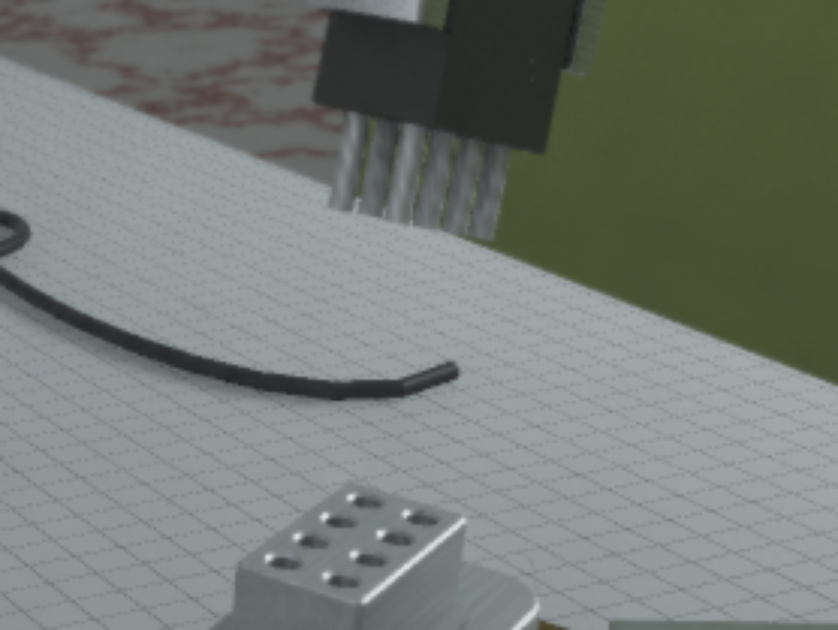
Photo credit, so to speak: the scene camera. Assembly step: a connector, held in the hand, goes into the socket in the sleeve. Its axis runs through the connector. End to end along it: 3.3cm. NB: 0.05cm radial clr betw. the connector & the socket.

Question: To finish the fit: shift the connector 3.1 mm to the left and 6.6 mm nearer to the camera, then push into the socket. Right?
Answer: No. Swing the connector's tail end 6° to the left and 16° nearer to the camera, pivoting on its leading end. Turn it 6° anticlockwise, as seen from its tail end. Then make that move, and slide it straight in.
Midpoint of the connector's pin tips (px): (411, 224)
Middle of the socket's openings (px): (354, 538)
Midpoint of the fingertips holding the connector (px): (445, 39)
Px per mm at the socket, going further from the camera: 3.2
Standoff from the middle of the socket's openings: 40.4 mm
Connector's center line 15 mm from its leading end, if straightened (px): (423, 111)
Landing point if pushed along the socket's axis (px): (380, 520)
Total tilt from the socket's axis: 17°
